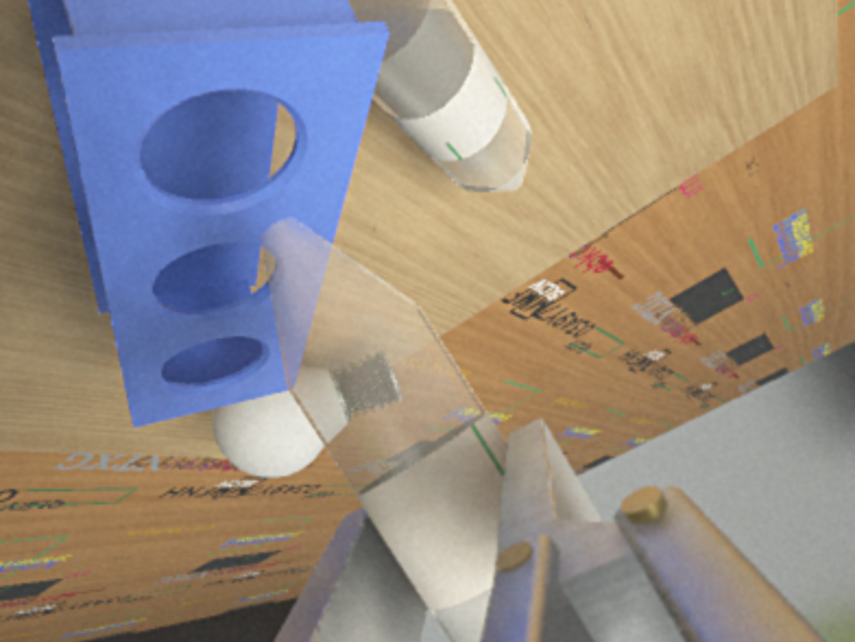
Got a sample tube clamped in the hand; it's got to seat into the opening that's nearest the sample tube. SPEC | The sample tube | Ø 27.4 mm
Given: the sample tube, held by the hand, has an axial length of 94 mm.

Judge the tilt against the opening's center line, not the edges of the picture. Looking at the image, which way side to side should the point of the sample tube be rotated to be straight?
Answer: Right
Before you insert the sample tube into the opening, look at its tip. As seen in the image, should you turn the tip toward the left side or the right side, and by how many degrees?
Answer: The right side, 12 degrees
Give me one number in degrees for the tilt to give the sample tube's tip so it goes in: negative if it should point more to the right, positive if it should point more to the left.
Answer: -12°
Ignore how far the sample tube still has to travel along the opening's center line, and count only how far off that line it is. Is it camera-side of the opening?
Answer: Yes.
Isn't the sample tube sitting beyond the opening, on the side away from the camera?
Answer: No
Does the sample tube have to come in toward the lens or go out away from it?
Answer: out
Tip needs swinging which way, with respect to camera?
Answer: Away from the camera.
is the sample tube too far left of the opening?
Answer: no
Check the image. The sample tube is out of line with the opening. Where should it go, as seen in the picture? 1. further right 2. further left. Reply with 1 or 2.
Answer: 2
